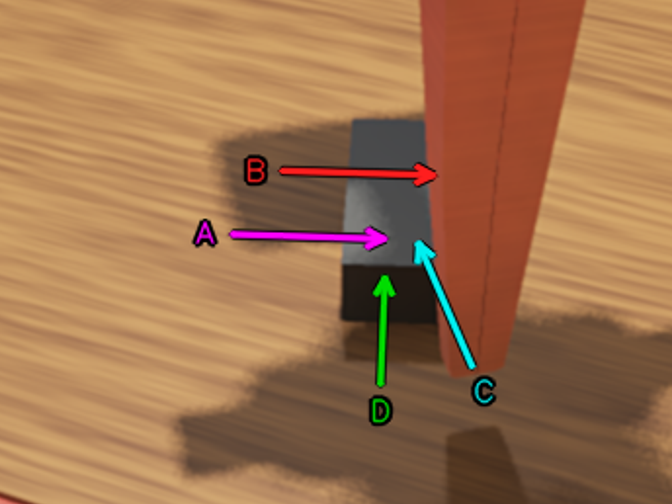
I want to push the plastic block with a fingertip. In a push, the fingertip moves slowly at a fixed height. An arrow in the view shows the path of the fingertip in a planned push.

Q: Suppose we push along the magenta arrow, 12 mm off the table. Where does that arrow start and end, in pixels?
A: From (233, 234) to (383, 238)

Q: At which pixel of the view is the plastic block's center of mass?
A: (401, 216)

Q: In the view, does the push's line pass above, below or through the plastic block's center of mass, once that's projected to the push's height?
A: Below it

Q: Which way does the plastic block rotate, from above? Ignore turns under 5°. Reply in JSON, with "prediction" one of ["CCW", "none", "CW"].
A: {"prediction": "CCW"}
